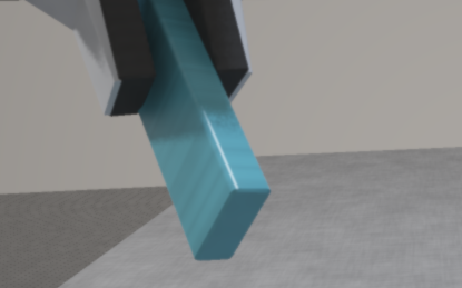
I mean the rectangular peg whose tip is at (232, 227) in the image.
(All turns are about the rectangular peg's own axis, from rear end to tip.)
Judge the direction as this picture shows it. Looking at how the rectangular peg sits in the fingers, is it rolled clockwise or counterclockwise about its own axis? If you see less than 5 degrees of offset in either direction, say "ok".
clockwise
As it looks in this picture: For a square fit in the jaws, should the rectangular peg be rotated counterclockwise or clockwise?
counterclockwise
